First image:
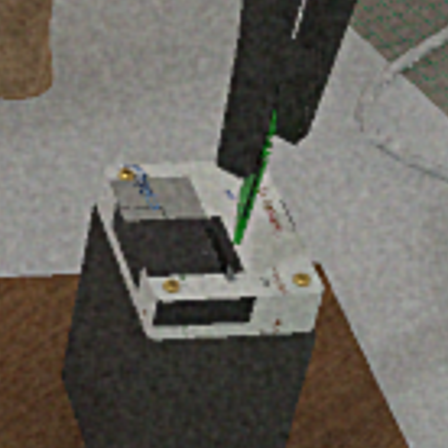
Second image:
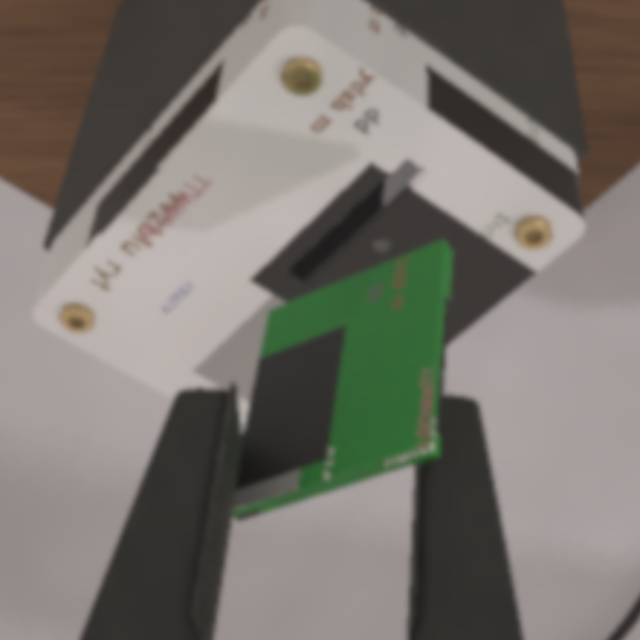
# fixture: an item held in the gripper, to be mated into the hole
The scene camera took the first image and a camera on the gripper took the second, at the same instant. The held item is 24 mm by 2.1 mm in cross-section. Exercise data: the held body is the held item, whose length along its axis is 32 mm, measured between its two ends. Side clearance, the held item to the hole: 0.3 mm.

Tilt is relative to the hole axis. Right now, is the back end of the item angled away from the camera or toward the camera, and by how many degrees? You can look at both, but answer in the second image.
Toward the camera, 2.5 degrees
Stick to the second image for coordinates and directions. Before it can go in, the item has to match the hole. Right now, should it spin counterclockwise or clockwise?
counterclockwise
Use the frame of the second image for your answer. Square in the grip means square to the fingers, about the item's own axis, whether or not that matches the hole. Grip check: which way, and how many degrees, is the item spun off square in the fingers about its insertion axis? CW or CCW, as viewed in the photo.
CCW 29.8°
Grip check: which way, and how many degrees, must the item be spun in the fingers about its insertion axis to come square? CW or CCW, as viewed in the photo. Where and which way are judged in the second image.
CW 29.8°
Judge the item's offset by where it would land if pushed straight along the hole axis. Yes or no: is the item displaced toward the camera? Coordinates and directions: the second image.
Yes
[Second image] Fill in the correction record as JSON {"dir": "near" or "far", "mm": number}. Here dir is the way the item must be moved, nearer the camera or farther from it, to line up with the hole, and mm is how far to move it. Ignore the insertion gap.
{"dir": "far", "mm": 4.0}
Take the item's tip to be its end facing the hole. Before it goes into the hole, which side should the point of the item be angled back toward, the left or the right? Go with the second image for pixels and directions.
It should be angled back toward the left.
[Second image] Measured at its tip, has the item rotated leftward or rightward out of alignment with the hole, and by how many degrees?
Rightward, 3.4°
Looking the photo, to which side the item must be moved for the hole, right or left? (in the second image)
Left
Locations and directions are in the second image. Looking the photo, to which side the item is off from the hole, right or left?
Right
